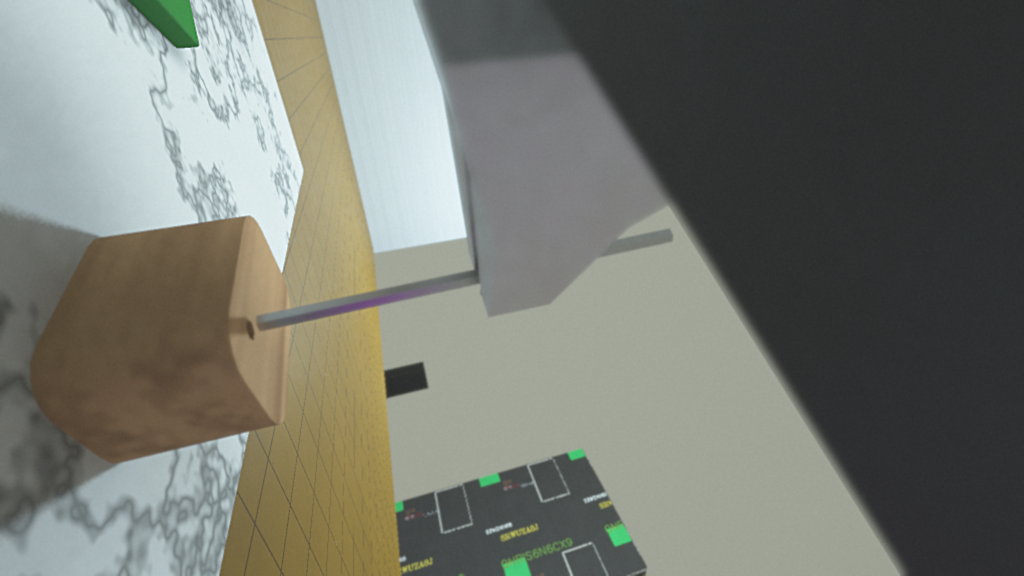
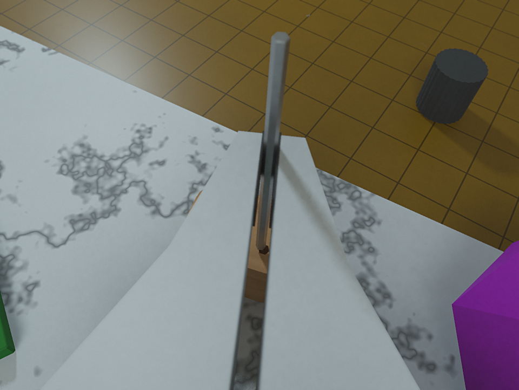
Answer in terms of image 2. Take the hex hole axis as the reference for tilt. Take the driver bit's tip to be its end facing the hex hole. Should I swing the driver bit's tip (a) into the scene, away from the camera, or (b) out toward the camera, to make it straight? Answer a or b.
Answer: b
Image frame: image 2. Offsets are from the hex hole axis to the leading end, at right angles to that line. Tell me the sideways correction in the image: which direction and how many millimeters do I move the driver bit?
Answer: Right, 1.2 mm
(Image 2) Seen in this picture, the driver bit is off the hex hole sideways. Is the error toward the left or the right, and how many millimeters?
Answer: Toward the left, 1.2 mm
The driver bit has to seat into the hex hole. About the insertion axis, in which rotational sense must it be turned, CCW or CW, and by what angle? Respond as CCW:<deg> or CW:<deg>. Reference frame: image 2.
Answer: CW:12
